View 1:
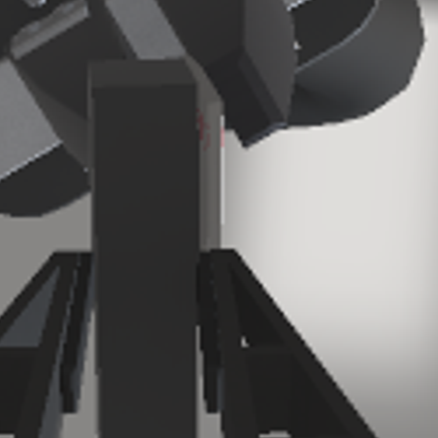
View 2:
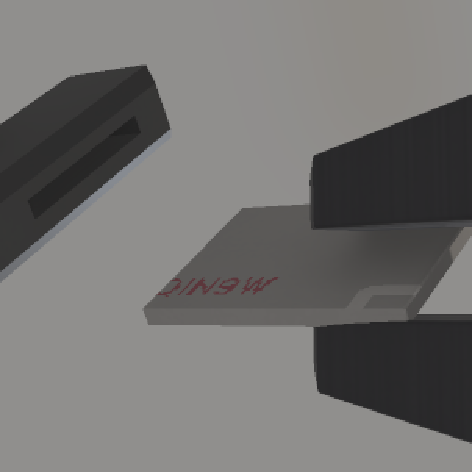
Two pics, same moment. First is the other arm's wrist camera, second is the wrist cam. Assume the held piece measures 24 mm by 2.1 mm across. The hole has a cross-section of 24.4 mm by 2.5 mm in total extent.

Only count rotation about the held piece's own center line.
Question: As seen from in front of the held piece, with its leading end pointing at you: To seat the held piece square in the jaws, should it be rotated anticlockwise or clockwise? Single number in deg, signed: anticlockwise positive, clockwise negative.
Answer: 30

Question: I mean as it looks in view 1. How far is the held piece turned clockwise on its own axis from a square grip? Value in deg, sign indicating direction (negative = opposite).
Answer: 30

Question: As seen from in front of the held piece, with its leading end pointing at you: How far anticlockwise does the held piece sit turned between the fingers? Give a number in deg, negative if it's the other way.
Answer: -30

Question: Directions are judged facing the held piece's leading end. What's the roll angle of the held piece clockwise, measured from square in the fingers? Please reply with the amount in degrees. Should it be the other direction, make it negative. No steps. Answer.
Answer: 30
